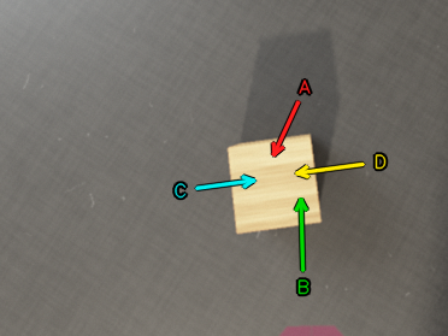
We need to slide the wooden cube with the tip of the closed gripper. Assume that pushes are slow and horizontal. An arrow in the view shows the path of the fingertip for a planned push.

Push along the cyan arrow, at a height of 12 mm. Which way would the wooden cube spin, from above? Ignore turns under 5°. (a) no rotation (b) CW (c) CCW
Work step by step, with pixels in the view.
The push goes from [197, 188] to [253, 180].
In the view, it goes mostly right.
The center of mass is at [276, 179].
The push's line passes through the center of mass.
Pushing right, through the center of mass, slides it with almost no turn.
Answer: a
